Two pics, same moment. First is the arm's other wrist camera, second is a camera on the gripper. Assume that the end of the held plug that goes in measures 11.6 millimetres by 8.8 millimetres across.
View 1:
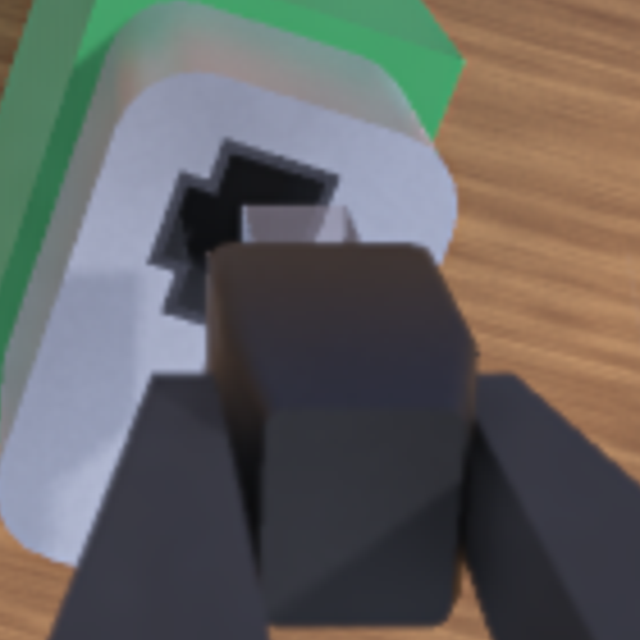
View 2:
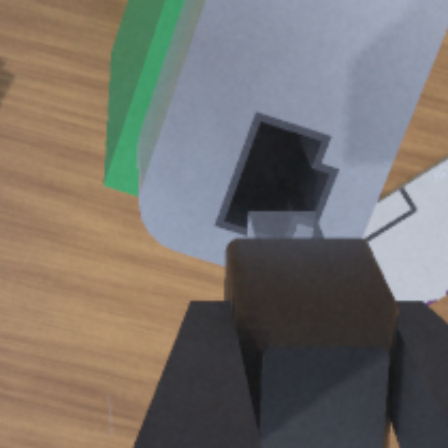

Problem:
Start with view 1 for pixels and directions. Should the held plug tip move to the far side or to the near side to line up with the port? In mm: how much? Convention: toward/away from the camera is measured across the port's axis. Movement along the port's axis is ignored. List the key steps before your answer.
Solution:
View 1: tip at (290, 289), port at (249, 244)
View 2: tip at (278, 264), port at (272, 181)
Let g be the gap along the axis, d the offset away from view 1's camera, and s the offset to the right in view 1
s ≈ 1.9 mm
In view 1 it looks 3.5 mm out along the axis: 0.31 g + 0.95 d - 0.02 s = 3.5
In view 2 it looks 8.3 mm out along the axis: 0.29 g - 0.96 d - 0.04 s = 8.3
Solving: g = 19.8 mm, d = -2.7 mm
=> far side, 2.7 mm
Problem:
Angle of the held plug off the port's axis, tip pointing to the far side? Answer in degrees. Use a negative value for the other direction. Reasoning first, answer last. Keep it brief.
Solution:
If it were straight, the held plug would be seen about 20° from end-on
It's seen about 20° from end-on
Its tail end leans 20 - 20 = 0°
=> 0
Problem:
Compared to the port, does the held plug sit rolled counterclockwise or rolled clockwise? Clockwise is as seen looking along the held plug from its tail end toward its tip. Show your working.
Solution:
Across its tip, its midline runs from (223, 289) to (358, 289)
Matched to the port, that would run from (227, 269) to (353, 309)
So it's rolled about 18° counterclockwise
=> counterclockwise
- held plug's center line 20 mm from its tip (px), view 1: (324, 401)
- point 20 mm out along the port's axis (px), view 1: (273, 336)
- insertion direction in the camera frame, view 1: [0.00, -0.37, 0.93]
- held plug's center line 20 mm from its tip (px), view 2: (300, 338)
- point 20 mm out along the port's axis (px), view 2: (290, 236)
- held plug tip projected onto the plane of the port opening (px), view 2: (262, 208)
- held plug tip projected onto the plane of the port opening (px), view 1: (265, 203)
